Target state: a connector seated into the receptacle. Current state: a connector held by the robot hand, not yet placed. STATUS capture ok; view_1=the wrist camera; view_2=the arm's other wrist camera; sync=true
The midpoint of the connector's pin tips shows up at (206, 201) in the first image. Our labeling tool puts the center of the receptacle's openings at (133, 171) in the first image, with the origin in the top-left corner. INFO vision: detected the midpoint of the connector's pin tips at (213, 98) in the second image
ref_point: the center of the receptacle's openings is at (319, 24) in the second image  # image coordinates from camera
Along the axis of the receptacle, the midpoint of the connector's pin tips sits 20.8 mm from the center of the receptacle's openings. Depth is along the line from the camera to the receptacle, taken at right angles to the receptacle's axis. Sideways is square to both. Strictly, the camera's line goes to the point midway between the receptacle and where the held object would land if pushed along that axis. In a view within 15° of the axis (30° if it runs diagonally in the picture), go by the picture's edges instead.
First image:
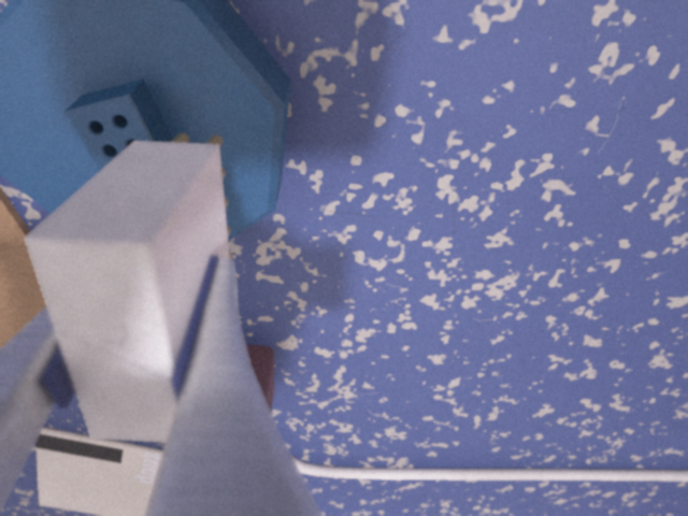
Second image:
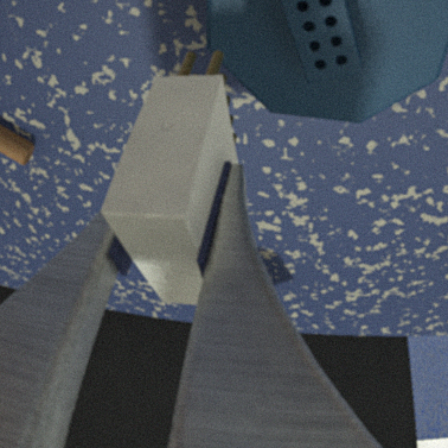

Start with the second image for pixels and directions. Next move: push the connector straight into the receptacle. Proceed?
No. Tilt the connector's back end 3° left and 6° closer to the camera, pivoting on its tip. Turn it 16° counterclockwise, as seen from its back end. Shift the connector 17.5 mm right and 12.0 mm closer to the camera. Then guide it straight in.

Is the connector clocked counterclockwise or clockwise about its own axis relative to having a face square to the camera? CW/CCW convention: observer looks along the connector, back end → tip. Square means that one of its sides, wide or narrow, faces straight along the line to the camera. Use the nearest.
counterclockwise

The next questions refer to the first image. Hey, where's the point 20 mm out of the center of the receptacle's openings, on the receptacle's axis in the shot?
(95, 228)

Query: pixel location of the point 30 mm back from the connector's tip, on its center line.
(138, 316)

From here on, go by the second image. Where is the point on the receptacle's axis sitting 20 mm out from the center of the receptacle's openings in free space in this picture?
(317, 66)

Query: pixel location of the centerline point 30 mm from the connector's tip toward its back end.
(179, 230)

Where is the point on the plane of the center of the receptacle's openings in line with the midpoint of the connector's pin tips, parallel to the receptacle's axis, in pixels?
(233, 50)

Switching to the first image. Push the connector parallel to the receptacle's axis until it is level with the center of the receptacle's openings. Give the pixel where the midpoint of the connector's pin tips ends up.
(230, 143)

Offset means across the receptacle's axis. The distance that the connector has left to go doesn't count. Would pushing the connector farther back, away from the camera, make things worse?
No

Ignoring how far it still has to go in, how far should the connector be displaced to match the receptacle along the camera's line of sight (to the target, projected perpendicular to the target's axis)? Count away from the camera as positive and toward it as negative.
+16.7 mm
